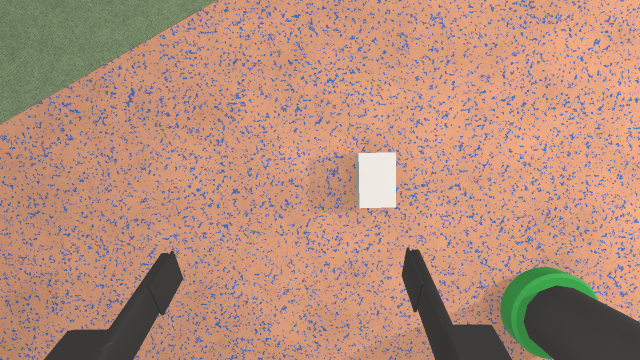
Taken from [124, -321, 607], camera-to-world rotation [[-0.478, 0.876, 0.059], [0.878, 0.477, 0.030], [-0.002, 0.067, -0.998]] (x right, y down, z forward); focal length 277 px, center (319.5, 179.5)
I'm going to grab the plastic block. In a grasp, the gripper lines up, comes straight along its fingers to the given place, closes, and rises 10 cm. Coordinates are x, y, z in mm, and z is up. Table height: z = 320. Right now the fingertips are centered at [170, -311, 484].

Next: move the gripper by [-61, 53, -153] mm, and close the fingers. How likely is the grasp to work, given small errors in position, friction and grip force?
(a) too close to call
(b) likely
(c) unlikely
b
